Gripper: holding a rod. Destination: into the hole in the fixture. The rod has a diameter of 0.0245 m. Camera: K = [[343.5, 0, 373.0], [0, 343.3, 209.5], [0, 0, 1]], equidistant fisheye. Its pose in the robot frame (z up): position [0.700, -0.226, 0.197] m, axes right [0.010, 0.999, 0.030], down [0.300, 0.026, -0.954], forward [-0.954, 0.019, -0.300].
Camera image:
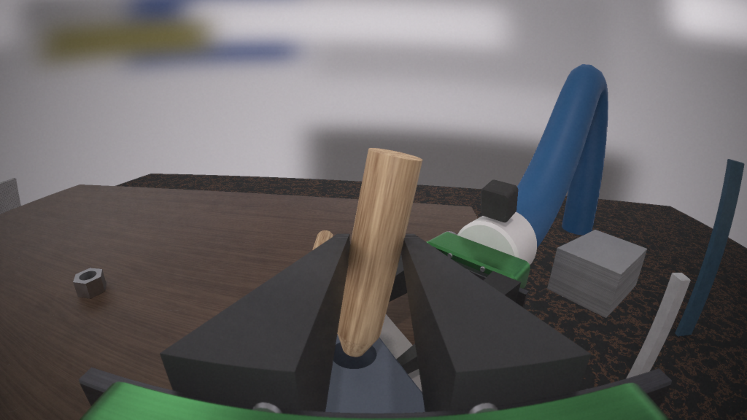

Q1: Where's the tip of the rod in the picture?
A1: (353, 349)
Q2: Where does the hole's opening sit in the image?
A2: (353, 353)
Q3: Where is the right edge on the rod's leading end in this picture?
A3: (364, 350)
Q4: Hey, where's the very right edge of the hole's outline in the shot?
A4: (376, 353)
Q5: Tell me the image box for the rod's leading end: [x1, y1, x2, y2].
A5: [342, 342, 364, 356]
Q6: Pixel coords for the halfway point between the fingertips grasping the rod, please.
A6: (375, 243)
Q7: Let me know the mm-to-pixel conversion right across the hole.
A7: 1.8
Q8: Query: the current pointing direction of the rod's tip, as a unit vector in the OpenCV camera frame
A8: [-0.19, 0.94, 0.27]
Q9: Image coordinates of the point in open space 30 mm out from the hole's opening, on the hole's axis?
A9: (353, 310)
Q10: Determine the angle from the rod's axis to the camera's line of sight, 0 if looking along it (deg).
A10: 51
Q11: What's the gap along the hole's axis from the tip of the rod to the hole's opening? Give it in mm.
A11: 2.9 mm
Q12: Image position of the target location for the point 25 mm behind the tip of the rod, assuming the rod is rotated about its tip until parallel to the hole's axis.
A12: (353, 313)
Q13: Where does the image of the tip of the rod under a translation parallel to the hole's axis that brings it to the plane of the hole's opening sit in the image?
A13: (353, 353)
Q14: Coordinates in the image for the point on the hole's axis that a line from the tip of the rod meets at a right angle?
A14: (353, 349)
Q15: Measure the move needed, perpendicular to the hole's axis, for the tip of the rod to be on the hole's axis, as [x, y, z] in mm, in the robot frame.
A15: [0.1, 0.0, 0.0]
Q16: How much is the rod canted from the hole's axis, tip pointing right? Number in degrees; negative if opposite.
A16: -9
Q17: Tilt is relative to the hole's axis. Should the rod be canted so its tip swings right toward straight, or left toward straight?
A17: Right
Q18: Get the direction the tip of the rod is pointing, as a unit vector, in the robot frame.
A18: [0.02, -0.16, -0.99]
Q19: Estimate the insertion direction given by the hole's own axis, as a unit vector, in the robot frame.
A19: [0.00, 0.00, -1.00]
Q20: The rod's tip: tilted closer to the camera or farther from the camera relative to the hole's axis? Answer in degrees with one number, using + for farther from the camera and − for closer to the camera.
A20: -1
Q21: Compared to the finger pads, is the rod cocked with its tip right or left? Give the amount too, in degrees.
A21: 11° left
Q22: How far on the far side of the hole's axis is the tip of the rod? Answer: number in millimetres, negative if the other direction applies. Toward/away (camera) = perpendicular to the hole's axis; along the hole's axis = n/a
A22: +0.1
